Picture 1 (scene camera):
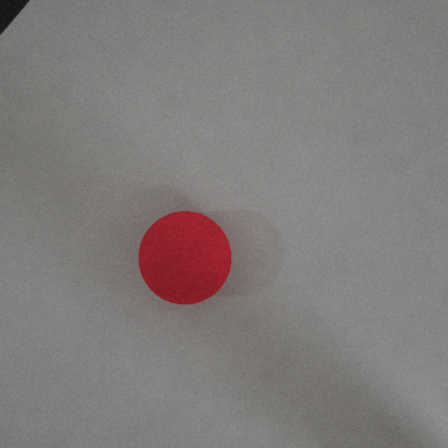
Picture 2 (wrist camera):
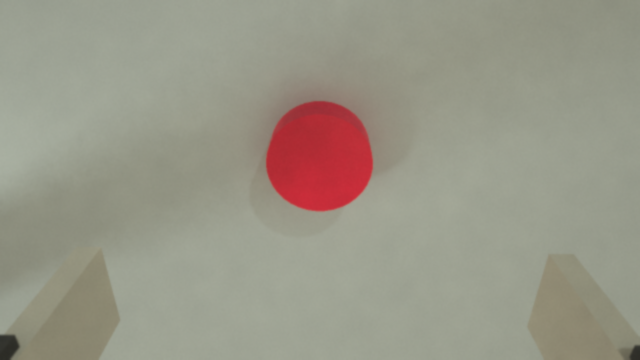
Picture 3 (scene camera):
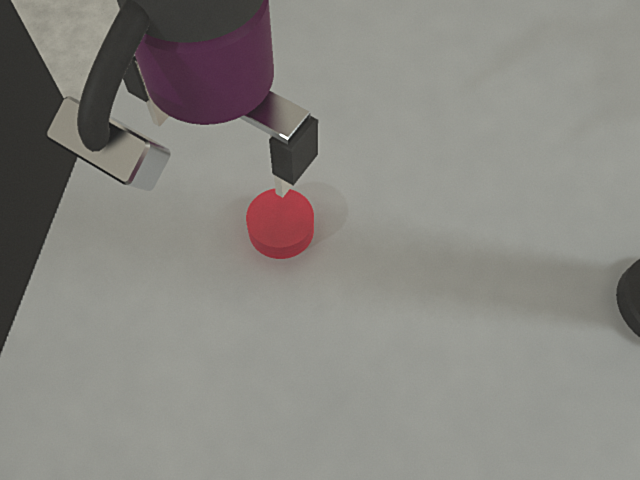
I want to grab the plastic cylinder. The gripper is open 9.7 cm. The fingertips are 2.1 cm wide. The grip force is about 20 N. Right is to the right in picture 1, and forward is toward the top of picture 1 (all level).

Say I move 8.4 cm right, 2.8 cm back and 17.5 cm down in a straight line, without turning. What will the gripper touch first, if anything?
The plastic cylinder
